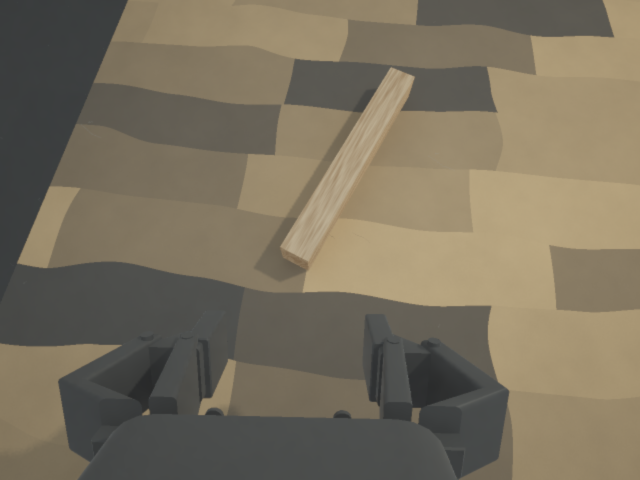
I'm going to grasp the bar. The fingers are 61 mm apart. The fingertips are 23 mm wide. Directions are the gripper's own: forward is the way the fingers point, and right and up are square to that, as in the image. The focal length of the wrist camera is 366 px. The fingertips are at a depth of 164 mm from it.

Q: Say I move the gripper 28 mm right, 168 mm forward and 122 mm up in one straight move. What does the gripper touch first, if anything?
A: The bar

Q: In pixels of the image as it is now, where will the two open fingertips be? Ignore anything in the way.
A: (307, 100) and (382, 102)

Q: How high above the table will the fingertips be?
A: 9 mm

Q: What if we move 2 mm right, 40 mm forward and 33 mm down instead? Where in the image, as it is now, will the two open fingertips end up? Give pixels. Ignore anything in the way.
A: (250, 354) and (356, 357)

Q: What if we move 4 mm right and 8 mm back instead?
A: (232, 346) and (375, 349)

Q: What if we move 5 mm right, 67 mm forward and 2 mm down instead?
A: (262, 286) and (359, 289)

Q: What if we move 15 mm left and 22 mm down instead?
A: (196, 379) and (328, 382)
